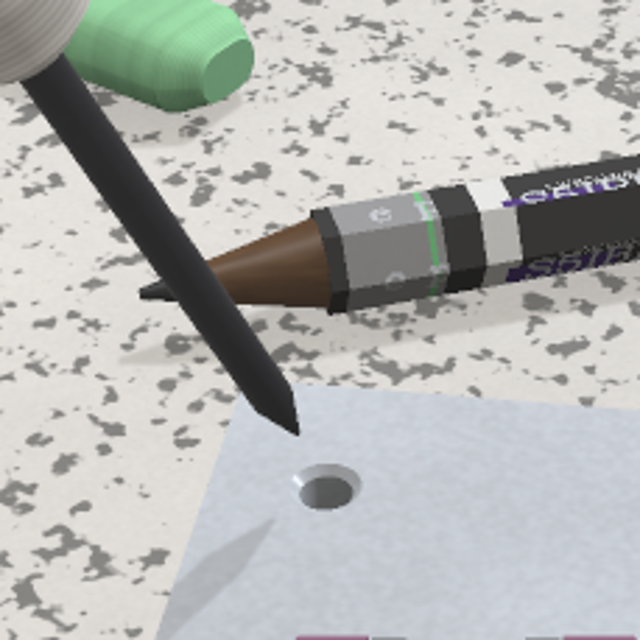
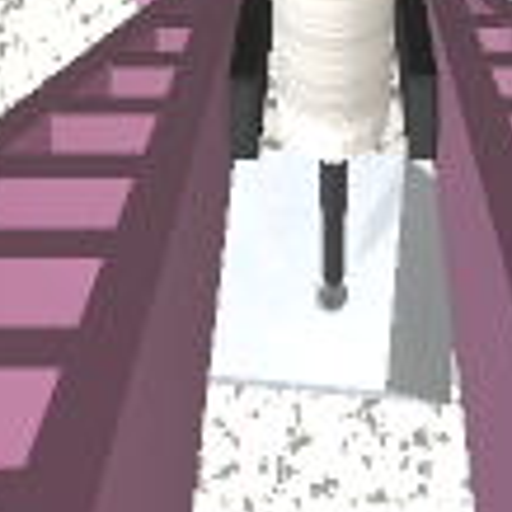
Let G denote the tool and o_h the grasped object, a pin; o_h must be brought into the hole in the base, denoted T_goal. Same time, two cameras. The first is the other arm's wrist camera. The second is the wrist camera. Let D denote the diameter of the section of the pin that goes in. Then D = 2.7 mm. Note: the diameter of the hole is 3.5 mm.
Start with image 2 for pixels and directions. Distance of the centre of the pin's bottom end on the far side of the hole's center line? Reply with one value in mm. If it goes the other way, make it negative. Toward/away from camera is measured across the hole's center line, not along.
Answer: -1.5

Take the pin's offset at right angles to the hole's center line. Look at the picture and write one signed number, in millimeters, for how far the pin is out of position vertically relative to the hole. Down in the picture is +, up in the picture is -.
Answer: -0.6 mm

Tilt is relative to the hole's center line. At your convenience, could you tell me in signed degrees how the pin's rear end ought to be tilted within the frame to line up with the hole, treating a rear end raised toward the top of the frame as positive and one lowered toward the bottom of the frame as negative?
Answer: -22°

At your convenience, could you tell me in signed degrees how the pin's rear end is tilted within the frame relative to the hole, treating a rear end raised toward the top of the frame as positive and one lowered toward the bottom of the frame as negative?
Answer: +22°

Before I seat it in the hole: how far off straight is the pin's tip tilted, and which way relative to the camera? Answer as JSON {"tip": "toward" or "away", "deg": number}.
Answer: {"tip": "away", "deg": 10}

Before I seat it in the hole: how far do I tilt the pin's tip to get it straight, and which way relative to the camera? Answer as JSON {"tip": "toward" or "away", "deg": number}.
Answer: {"tip": "toward", "deg": 10}
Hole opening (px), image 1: (325, 486)
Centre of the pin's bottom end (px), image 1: (297, 433)
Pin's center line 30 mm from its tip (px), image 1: (83, 128)
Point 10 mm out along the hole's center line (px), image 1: (317, 362)
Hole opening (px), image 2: (332, 293)
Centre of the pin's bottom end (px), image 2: (333, 288)
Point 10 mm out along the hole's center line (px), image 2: (304, 282)
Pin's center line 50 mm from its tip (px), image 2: (333, 49)
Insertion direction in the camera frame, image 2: [0.31, 0.34, 0.89]
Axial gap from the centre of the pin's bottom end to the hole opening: 4.4 mm
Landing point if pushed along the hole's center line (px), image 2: (344, 292)
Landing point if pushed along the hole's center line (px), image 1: (301, 485)
